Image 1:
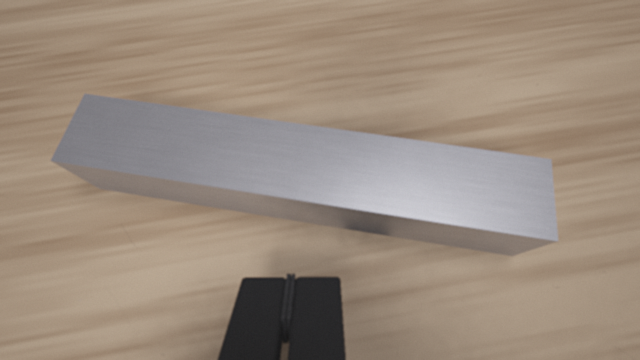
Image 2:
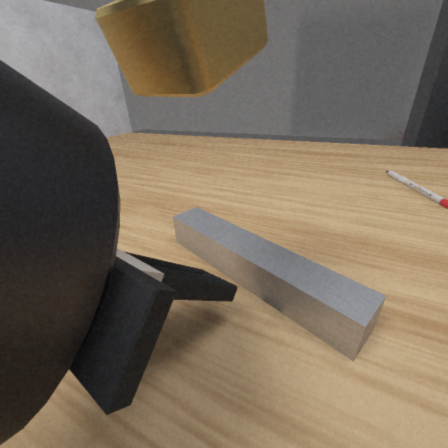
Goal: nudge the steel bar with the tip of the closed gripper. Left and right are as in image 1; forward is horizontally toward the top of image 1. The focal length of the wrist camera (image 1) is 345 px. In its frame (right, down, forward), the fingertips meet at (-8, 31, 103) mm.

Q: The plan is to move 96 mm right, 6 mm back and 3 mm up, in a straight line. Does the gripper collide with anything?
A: No
